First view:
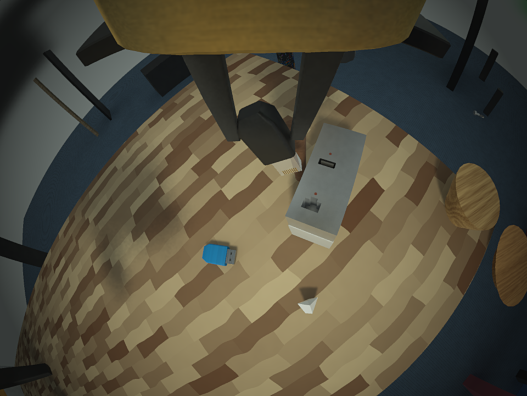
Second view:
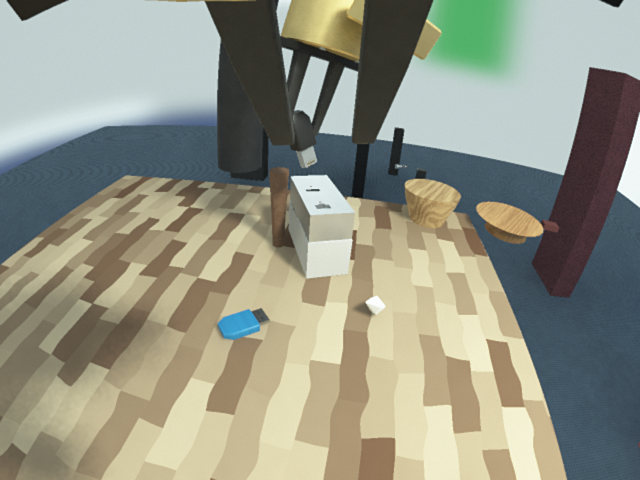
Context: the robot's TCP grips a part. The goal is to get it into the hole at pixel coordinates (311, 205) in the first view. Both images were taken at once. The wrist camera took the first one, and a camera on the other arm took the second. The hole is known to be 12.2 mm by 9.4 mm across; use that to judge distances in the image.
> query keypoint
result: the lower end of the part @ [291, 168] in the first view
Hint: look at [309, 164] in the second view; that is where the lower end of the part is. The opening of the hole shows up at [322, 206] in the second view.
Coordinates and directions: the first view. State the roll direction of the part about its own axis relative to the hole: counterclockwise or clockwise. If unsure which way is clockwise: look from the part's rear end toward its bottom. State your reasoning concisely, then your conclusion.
Across its bottom, its midline runs from [281, 171] to [301, 165]
Matched to the hole, that would run from [282, 167] to [300, 169]
So it's rolled about 26° counterclockwise
=> counterclockwise
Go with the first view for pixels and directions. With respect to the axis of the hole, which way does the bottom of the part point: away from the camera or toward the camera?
toward
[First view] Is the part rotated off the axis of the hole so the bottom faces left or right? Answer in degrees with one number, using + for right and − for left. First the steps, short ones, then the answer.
Bottom at [291, 168]
30 mm back along its center line: [264, 130]
If it were straight, that would be at [283, 132]
The difference has a component of 19.8 px left
At about 2.37 px/mm, that's 19.8 / 2.37 = 8.4 mm
Its rear end leans asin(8.4 / 30) = 16° that way, so its bottom points right
=> 16
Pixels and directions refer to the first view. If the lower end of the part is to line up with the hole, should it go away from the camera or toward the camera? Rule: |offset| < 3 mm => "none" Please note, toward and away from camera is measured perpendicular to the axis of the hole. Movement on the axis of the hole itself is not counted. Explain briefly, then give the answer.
The first view: bottom at [291, 168], hole at [311, 205]
The second view: bottom at [309, 164], hole at [322, 206]
Let g be the gap along the axis, d the offset away from the first view's camera, and s the offset to the right in the first view
s ≈ -9.0 mm
In the first view it looks 19.6 mm out along the axis: 0.33 g + 0.94 d + 0.09 s = 19.6
In the second view it looks 31.6 mm out along the axis: 0.9 g + 0.3 d + 0.3 s = 31.6
Solving: g = 35.0 mm, d = 9.4 mm
=> toward
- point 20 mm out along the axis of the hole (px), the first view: [310, 193]
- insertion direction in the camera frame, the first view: [0.22, 0.36, 0.90]
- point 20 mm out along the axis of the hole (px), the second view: [324, 183]
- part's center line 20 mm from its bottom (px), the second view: [302, 140]
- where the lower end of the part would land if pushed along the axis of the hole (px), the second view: [306, 205]
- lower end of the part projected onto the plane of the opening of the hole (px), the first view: [296, 193]
